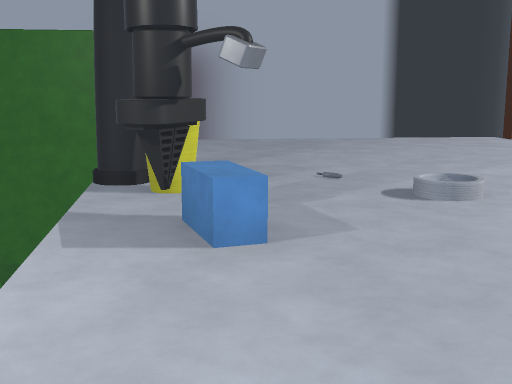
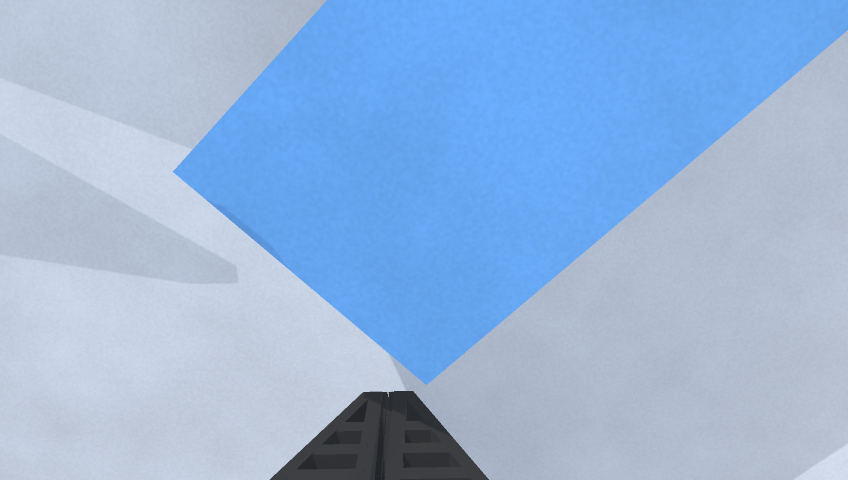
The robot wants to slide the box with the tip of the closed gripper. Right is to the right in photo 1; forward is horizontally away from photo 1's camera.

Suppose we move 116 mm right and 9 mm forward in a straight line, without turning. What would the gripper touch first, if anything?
The box
